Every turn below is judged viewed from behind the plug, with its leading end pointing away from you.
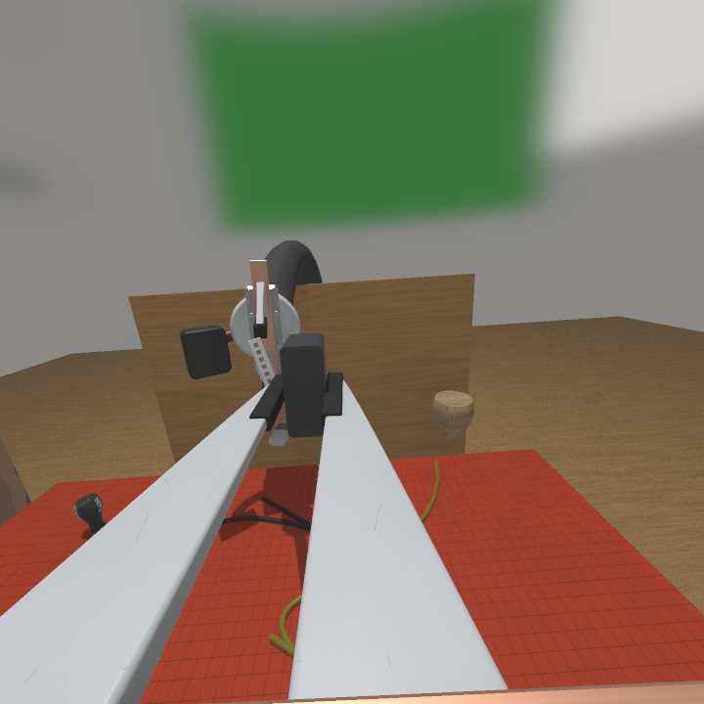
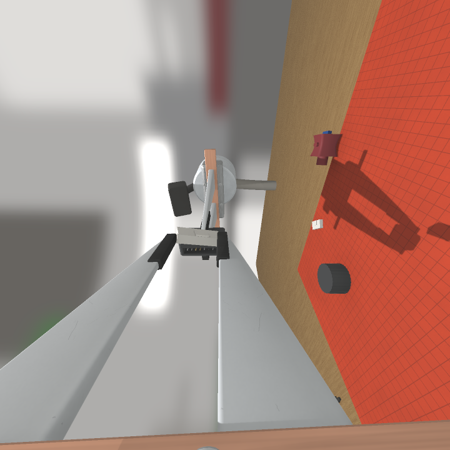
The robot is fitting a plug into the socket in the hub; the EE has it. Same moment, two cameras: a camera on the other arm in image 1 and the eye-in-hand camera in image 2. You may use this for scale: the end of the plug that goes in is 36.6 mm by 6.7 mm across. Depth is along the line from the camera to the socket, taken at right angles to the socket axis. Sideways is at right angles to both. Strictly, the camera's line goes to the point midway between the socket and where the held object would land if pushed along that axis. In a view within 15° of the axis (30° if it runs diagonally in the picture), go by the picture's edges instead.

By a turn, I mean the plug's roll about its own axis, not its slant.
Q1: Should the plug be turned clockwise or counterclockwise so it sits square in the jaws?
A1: Counterclockwise

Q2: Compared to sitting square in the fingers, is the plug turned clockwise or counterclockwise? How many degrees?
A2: Clockwise, 14.6 degrees
